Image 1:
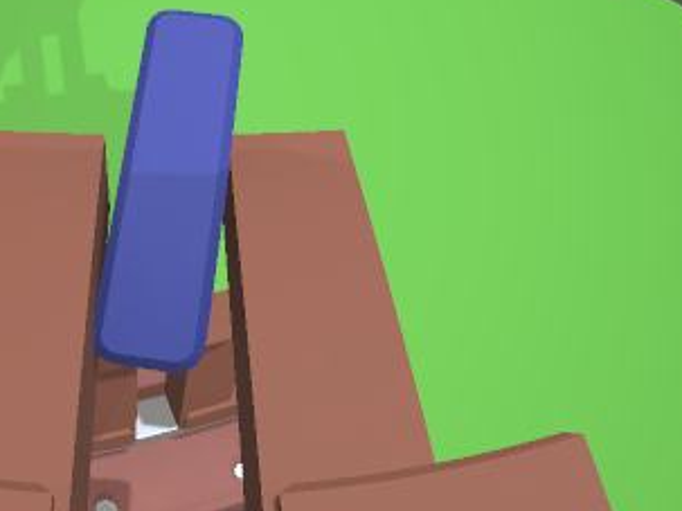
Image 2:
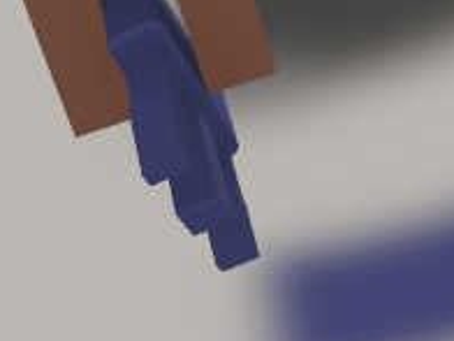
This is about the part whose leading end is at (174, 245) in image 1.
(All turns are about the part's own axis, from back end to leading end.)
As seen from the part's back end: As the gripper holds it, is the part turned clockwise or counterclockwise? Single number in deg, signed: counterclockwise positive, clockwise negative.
-8

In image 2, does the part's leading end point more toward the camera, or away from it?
Toward
